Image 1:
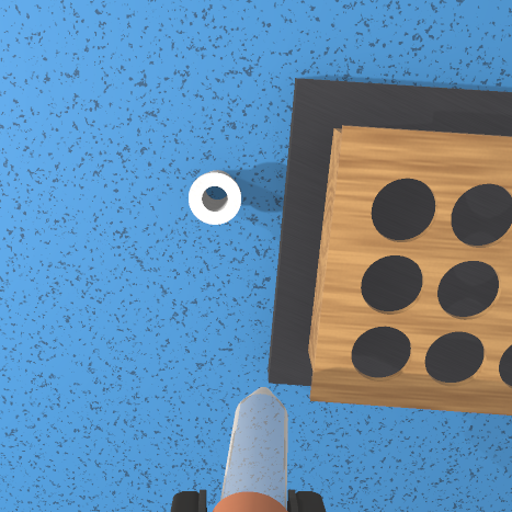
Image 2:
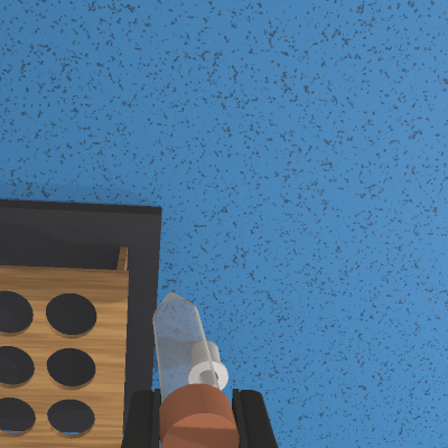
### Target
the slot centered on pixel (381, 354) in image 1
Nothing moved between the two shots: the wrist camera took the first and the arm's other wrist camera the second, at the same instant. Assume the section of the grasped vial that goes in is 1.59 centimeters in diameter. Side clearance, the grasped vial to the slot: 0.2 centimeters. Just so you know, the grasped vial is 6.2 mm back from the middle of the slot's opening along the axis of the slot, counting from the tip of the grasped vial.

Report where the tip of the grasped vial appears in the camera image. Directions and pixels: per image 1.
[263, 392]
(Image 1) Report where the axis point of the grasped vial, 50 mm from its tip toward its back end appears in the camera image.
[253, 500]
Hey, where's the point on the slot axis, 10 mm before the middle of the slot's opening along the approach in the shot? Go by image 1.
[389, 369]
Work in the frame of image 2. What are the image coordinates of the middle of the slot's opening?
[70, 316]
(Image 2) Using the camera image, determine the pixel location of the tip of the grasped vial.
[171, 297]
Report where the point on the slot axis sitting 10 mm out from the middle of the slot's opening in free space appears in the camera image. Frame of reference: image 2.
[66, 331]
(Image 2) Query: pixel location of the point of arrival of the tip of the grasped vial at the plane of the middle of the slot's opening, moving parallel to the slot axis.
[171, 288]
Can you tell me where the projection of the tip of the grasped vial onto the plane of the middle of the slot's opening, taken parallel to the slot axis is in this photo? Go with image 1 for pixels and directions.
[263, 382]
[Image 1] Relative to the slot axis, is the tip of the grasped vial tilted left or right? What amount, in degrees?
right, 4.3°
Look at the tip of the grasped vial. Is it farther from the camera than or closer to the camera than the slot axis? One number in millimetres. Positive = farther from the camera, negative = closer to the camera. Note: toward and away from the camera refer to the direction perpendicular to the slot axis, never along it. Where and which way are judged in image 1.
0.4
